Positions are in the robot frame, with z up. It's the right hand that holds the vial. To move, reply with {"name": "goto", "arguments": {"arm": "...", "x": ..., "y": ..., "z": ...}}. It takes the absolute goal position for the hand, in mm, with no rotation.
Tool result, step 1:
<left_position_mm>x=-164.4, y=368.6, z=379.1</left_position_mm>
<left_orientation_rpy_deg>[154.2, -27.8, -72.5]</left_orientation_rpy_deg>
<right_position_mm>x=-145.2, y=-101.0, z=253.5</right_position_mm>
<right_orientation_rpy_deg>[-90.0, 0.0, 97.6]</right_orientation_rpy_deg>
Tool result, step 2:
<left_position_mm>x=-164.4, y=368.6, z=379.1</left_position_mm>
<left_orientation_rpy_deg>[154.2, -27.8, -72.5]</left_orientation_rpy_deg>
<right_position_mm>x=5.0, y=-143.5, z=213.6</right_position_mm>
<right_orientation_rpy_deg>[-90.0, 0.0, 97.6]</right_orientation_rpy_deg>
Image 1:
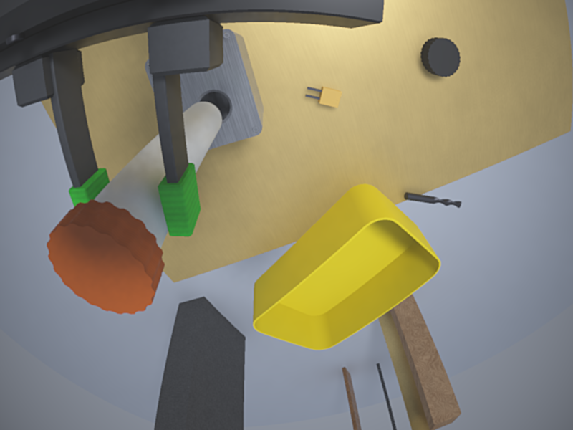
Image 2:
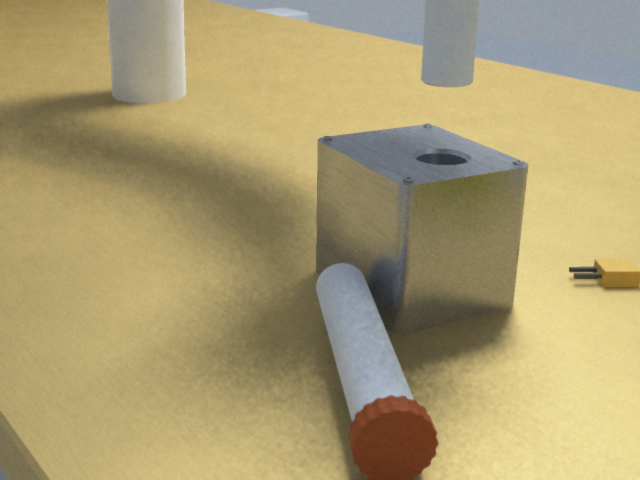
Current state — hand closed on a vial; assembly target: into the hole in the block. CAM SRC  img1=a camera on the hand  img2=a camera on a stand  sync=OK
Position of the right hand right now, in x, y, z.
x=5.0, y=-143.5, z=213.6

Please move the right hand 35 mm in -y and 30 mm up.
{"name": "goto", "arguments": {"arm": "right", "x": 5.0, "y": -178.5, "z": 243.6}}
